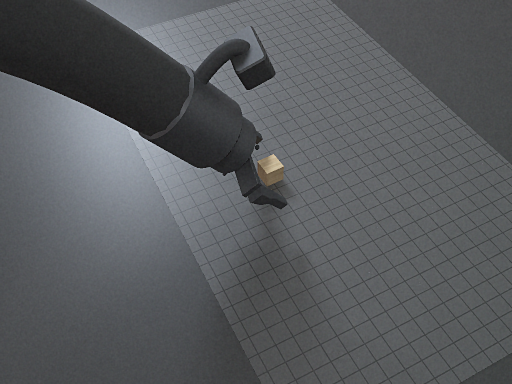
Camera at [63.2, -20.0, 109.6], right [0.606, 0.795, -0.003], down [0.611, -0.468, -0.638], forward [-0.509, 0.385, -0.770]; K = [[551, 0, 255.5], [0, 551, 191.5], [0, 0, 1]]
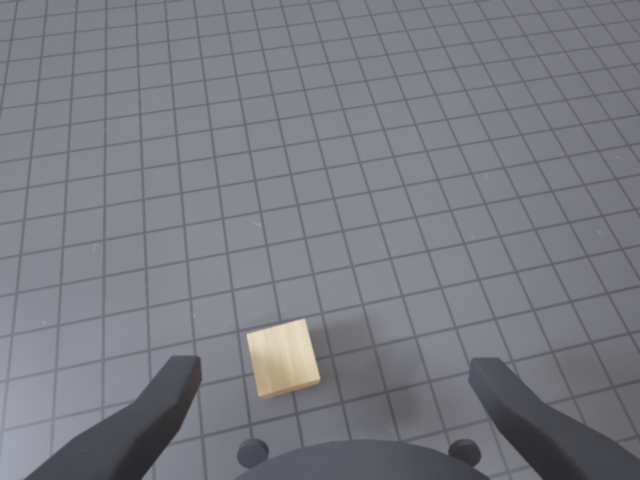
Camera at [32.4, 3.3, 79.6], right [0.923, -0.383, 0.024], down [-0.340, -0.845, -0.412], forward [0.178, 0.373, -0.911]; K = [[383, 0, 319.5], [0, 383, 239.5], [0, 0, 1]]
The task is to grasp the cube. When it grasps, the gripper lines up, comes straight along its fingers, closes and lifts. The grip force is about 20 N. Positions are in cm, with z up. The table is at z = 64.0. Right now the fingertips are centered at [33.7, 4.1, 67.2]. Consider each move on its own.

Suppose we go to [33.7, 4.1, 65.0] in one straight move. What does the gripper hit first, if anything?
Nothing

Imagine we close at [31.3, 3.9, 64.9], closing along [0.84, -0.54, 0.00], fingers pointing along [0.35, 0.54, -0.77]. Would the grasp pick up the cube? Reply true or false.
false

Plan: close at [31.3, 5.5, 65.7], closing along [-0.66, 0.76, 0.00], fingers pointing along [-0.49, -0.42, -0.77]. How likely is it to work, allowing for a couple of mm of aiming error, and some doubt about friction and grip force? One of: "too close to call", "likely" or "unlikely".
too close to call

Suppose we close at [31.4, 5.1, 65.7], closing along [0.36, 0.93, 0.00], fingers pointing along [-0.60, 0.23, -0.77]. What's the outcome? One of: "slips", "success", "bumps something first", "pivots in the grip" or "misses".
success

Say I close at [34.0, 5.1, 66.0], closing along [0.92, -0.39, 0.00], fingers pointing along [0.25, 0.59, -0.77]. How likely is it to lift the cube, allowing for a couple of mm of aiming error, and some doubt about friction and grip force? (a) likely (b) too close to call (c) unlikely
a

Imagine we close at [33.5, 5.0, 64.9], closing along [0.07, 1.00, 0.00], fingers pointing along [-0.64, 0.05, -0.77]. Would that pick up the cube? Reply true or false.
false

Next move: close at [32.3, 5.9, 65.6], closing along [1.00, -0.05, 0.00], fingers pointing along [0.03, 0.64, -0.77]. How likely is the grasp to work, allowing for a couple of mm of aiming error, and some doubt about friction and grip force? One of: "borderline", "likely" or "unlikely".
likely

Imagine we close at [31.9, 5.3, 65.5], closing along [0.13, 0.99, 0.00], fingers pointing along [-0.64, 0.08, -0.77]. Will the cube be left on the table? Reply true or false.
false

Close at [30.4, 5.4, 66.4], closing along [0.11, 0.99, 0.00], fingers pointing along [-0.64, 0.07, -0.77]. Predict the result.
The fingers miss it, and close on air.

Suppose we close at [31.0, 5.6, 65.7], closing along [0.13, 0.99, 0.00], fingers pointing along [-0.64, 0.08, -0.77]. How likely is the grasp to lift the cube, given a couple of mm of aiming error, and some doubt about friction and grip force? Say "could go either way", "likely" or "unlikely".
likely

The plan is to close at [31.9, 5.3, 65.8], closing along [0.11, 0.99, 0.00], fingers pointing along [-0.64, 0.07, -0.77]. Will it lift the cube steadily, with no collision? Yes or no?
Yes
